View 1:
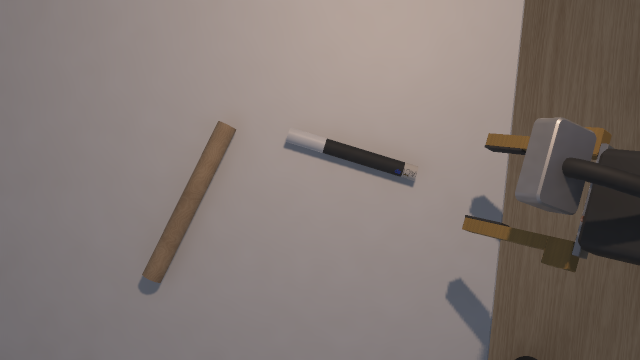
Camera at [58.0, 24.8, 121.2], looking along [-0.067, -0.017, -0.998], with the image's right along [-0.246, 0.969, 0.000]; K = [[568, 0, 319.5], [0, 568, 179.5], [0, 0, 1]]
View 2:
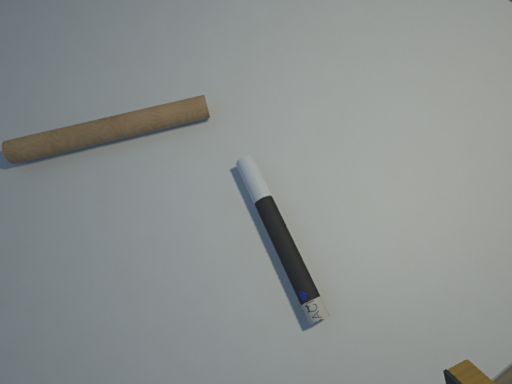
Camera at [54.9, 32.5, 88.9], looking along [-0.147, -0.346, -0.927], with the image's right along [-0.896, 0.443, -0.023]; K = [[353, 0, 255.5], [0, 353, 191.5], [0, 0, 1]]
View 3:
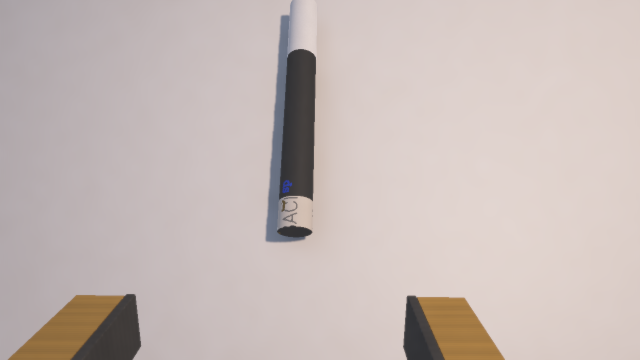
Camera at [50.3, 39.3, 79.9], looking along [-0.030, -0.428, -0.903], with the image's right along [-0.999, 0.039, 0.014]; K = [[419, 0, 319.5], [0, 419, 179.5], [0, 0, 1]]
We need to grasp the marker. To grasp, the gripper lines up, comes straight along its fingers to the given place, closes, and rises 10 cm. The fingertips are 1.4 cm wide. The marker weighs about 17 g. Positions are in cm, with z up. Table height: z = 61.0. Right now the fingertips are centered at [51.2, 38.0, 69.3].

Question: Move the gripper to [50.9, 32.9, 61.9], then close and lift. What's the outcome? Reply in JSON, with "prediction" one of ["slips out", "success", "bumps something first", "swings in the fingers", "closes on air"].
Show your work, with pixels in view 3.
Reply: Open fingertips: [224, 222] and [365, 223]
Their height above the table: 0.9 cm
Way in: clear.
The fingers overlap it by 0.8 cm from their tips.
Width at the pads: 1.5 cm
Once gripped, the pads press on it head-on.
Weight: about 17 g
Center of mass: [299, 103]
The pads can hold that.
Answer: {"prediction": "success"}
